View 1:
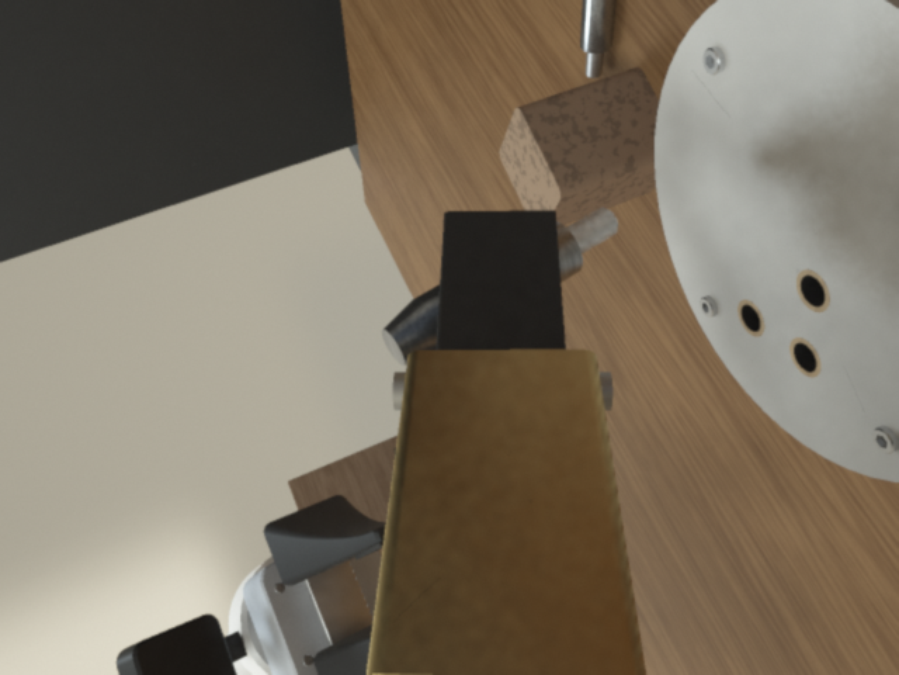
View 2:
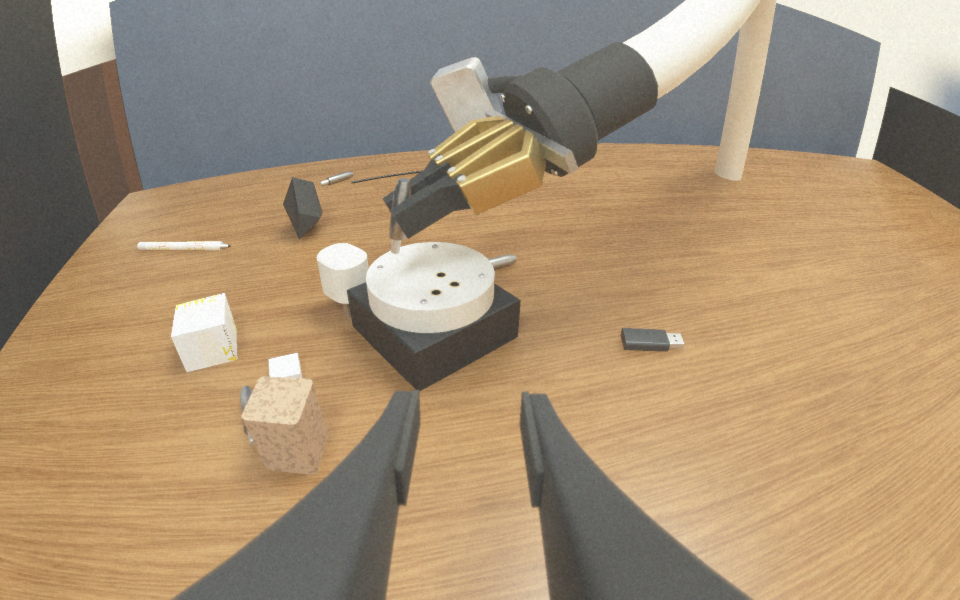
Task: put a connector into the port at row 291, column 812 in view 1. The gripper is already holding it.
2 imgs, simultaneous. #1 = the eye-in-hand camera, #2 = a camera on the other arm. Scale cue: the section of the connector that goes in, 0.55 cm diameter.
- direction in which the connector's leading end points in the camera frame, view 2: [-0.19, 0.84, 0.50]
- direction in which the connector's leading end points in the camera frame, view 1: [0.81, -0.49, 0.31]
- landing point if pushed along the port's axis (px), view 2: (397, 283)
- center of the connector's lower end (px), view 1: (610, 219)
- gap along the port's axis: 21.7 mm
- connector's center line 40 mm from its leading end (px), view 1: (427, 327)
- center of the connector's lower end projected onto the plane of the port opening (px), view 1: (711, 180)
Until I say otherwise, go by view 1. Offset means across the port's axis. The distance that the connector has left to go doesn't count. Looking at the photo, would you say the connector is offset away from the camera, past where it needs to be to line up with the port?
Yes
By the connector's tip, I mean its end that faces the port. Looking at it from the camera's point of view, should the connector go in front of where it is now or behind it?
front
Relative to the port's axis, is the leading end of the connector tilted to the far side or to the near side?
far side
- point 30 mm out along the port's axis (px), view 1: (659, 356)
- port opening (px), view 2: (441, 274)
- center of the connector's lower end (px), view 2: (394, 253)
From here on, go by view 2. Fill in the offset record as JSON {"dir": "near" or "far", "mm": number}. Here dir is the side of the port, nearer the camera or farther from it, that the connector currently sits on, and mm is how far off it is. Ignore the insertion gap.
{"dir": "near", "mm": 6.1}
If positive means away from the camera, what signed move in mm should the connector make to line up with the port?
+6.1 mm
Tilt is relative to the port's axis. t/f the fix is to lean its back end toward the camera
true
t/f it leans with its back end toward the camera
false
